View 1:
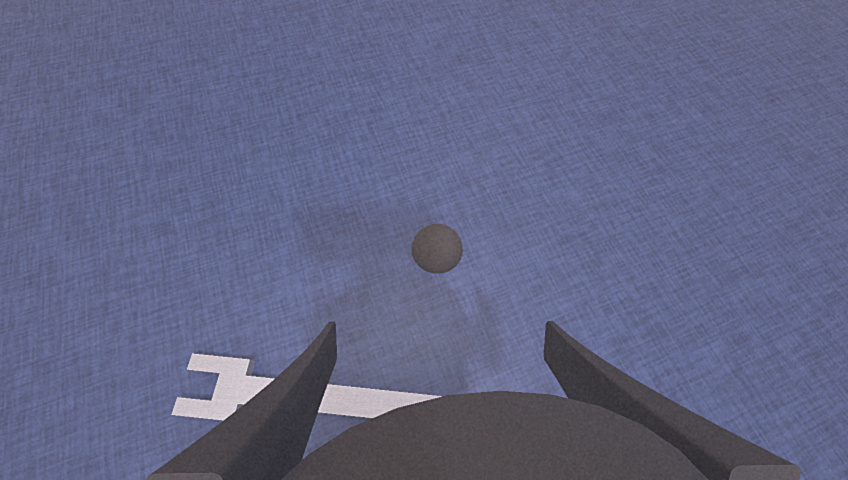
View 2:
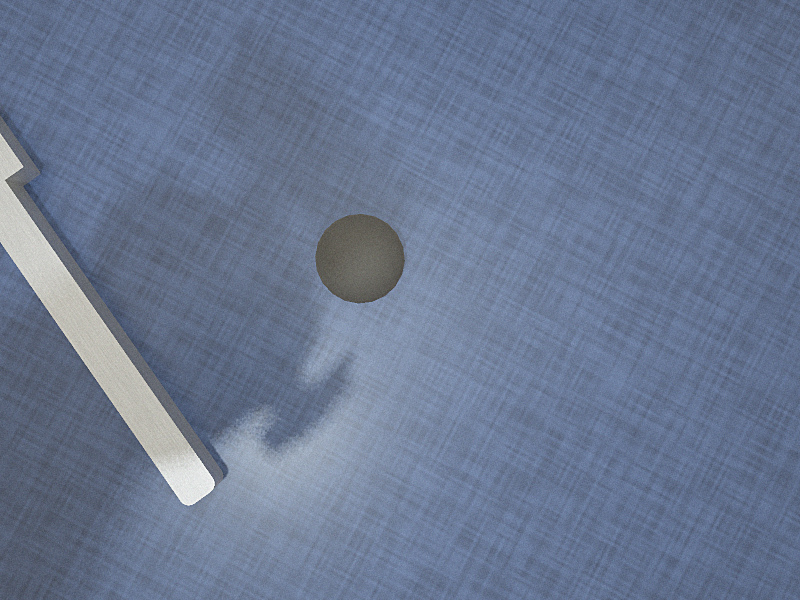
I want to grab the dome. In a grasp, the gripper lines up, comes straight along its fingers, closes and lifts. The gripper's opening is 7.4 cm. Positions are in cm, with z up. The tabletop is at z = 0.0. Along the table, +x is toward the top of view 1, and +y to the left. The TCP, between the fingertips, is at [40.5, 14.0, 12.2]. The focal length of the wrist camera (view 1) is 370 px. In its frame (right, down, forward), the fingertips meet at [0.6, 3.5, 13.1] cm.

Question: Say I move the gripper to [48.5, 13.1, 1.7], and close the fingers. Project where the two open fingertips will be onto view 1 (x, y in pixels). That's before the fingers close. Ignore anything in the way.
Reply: [388, 246] and [493, 247]

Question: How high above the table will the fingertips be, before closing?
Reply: 1.7 cm

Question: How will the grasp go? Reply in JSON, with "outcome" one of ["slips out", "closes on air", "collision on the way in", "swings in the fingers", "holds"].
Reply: {"outcome": "slips out"}
